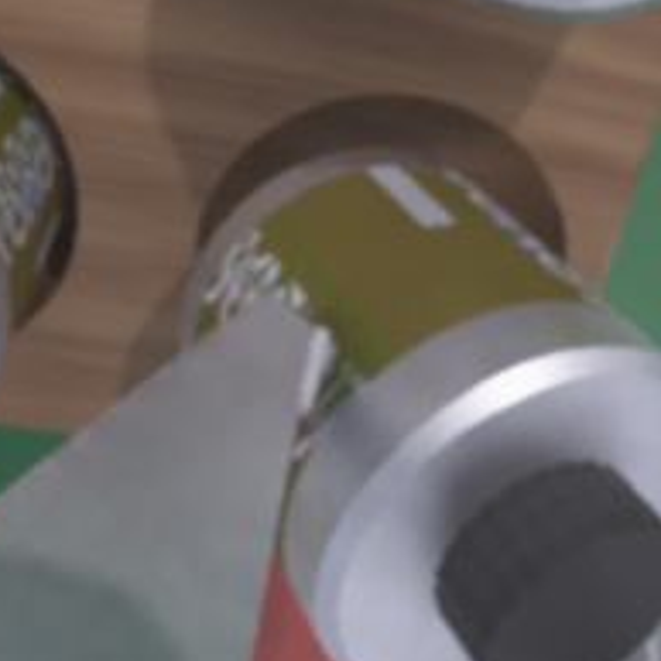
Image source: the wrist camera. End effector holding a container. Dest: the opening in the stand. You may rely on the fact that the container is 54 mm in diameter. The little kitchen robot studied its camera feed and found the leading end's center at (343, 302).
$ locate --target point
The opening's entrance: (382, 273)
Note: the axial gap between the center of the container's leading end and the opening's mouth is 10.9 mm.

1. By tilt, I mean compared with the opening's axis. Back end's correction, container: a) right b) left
b
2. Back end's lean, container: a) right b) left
a
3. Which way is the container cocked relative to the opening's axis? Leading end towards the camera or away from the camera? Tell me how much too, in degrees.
5° towards
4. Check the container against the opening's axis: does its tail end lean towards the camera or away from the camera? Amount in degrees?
5° away
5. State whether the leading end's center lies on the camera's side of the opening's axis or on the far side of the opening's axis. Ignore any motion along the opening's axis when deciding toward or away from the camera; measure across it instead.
camera's side
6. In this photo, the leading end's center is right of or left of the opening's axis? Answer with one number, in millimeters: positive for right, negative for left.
-6.9
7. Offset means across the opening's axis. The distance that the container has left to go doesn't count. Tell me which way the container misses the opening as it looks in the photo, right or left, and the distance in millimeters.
Left, 6.9 millimeters
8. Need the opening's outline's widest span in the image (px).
375
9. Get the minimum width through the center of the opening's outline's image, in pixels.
328
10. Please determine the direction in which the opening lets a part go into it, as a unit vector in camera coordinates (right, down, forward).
[-0.08, -0.49, 0.87]
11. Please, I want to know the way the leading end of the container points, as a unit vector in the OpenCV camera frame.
[-0.42, -0.48, 0.77]
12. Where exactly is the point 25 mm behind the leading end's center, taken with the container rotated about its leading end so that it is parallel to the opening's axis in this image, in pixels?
(351, 394)
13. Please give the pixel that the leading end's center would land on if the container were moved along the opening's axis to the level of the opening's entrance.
(340, 269)
